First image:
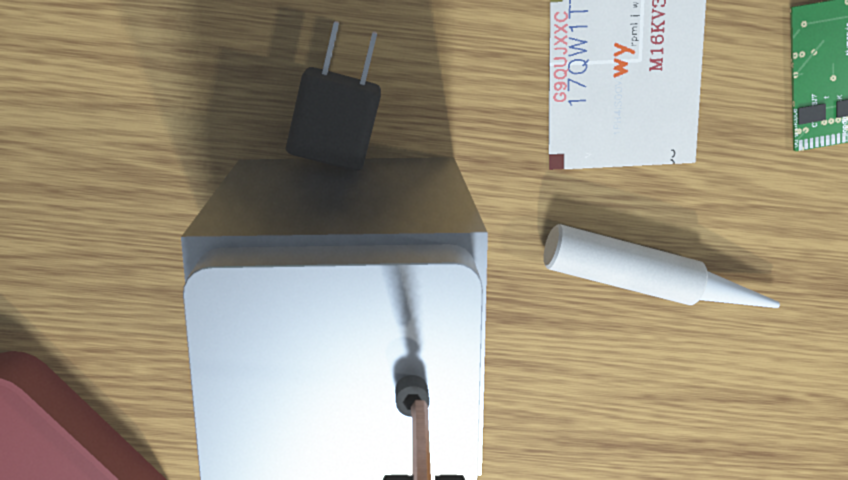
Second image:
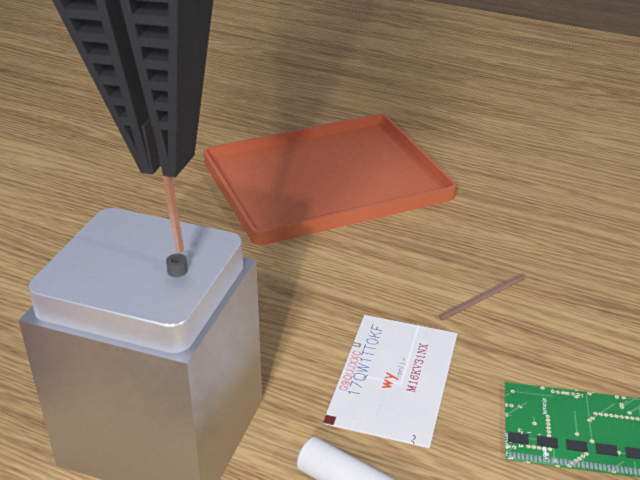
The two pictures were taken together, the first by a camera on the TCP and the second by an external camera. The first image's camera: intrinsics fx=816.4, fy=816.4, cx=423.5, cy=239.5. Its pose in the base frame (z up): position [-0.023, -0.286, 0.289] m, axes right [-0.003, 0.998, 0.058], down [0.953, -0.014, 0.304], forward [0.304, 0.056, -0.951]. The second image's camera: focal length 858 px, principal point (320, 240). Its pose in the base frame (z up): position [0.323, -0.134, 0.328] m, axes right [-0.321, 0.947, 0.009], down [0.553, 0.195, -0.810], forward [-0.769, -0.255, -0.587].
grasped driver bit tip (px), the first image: (419, 406)
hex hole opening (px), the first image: (412, 402)
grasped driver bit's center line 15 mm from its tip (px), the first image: (420, 442)
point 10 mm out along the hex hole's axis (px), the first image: (414, 423)
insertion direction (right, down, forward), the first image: [-0.06, -0.30, 0.95]
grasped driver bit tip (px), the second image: (179, 250)
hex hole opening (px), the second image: (176, 259)
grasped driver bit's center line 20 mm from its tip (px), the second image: (173, 210)
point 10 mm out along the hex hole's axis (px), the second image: (174, 239)
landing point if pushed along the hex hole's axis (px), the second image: (180, 258)
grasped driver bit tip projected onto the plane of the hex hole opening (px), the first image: (418, 397)

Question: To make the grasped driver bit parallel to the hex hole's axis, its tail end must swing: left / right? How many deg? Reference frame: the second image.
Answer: 3 deg right

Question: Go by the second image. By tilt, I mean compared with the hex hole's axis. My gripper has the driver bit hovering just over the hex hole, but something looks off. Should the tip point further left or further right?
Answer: Further left.
